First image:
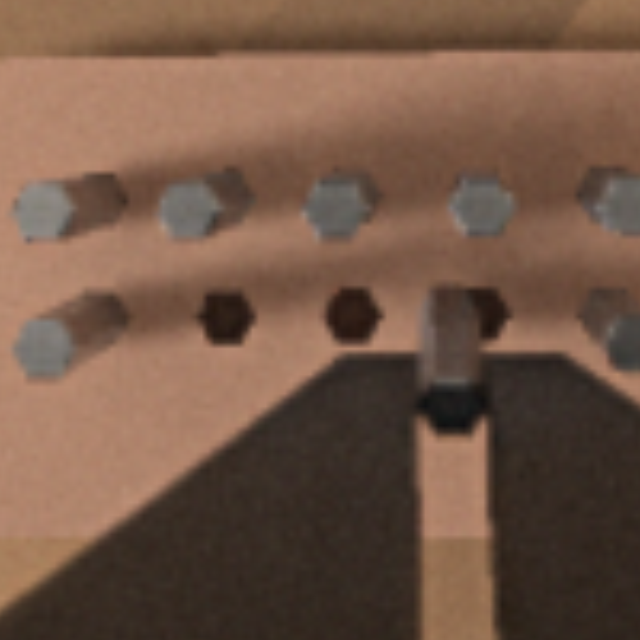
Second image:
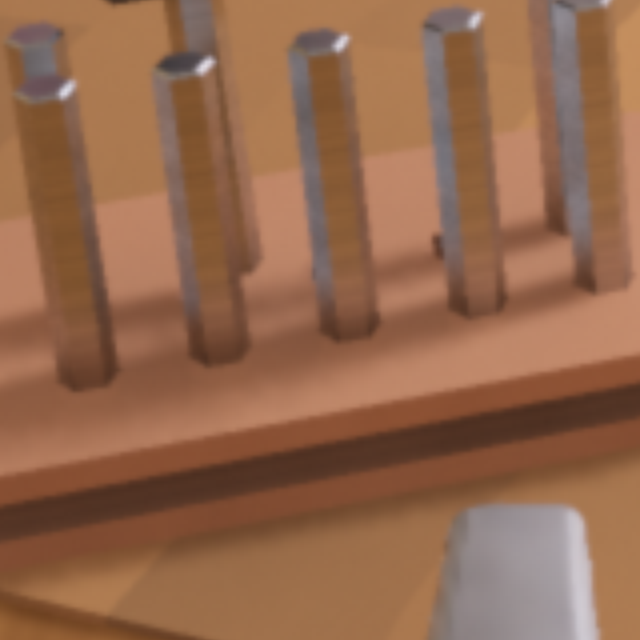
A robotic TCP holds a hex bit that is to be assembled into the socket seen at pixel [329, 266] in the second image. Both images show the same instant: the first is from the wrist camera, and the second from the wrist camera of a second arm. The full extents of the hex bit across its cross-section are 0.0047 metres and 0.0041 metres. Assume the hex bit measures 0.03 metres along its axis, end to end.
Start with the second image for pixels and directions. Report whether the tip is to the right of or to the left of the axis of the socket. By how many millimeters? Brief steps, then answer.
Tip at (235, 268), socket at (329, 266)
Gap along the axis ≈ 1.8 mm
Pushed straight in, it lands at (237, 288)
Its miss has a component of 93.9 px to the left
Scale that way ≈ 12.47 px/mm
Offset = 93.9 / 12.47 = 7.5 mm
Answer: left, 7.5 mm
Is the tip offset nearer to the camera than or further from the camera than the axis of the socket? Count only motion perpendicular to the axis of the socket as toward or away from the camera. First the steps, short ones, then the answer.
Tip at (235, 268), socket at (329, 266)
Gap along the axis ≈ 1.8 mm
Pushed straight in, it lands at (237, 288)
Its miss has a component of 8.5 px nearer to the camera
Scale that way ≈ 6.25 px/mm
Offset = 8.5 / 6.25 = 1.4 mm
Answer: nearer
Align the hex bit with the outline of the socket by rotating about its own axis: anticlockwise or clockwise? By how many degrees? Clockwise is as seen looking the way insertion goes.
0 deg
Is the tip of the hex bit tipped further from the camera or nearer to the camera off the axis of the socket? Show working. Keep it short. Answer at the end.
If it were straight, the hex bit would be seen about 60° from end-on
It's seen about 68° from end-on
Its tail end leans 68 - 60 = 8° further from the camera, so its tip points nearer to the camera
Answer: nearer
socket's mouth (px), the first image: (352, 316)
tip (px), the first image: (447, 309)
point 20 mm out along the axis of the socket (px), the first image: (339, 341)
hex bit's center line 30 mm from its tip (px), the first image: (453, 408)
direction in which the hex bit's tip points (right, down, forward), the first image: [0.05, -0.08, 1.00]
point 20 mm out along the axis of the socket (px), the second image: (303, 44)
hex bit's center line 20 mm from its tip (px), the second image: (198, 32)
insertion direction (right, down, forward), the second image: [0.09, 0.92, 0.37]
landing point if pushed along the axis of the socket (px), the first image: (447, 307)
